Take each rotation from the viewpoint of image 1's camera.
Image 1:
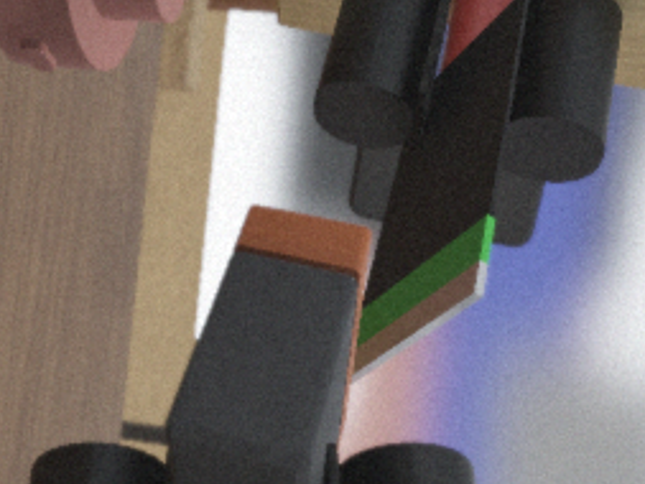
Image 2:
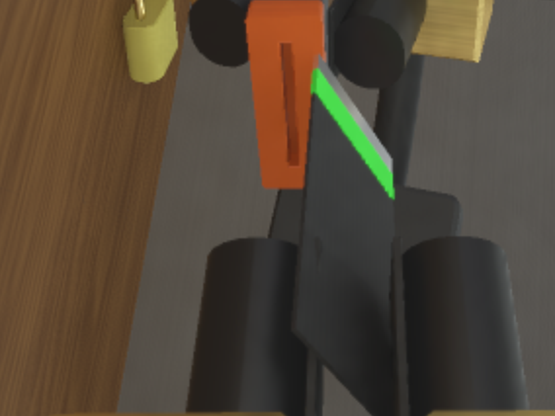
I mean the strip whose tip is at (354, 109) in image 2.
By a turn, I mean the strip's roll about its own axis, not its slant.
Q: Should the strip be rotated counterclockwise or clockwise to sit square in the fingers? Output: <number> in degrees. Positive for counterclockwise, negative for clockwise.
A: 29
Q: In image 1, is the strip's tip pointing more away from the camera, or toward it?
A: toward
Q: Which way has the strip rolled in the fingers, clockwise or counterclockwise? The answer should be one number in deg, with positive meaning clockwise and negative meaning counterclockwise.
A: 29
